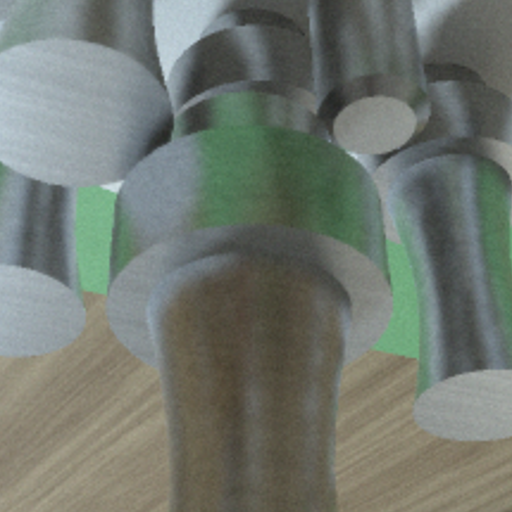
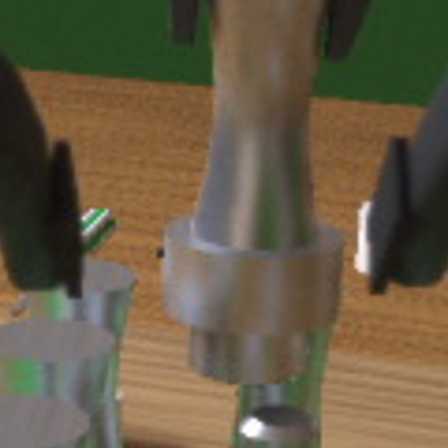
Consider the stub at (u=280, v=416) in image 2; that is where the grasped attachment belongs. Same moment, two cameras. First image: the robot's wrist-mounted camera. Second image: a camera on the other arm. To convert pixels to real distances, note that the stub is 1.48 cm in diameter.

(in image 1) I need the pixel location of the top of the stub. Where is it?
[374, 126]

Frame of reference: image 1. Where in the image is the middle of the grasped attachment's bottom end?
[245, 152]

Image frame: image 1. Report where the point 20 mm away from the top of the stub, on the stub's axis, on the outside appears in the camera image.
[389, 245]

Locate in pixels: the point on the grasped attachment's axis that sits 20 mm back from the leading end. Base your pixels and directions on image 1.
[248, 275]

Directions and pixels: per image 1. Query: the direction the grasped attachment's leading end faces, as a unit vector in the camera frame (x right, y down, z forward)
[0.01, -0.79, 0.61]

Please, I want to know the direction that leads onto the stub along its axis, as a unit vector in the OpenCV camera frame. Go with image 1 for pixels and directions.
[0.01, -0.79, 0.61]

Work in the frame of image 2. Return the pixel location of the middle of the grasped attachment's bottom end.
[246, 365]

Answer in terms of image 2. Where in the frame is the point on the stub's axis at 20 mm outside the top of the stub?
[287, 309]

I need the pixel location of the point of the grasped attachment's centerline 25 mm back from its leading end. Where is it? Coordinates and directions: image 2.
[254, 235]

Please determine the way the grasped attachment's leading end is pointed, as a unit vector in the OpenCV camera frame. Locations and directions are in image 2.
[-0.03, 0.93, 0.38]

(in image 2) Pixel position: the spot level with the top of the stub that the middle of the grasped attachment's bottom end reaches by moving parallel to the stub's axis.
[245, 383]

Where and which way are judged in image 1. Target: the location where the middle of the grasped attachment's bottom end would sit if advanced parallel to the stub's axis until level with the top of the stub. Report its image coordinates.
[245, 132]

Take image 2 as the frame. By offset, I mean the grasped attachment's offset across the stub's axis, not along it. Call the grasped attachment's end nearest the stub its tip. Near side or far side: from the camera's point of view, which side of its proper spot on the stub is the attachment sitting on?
Far side

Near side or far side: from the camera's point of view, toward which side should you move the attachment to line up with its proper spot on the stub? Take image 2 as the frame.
Near side
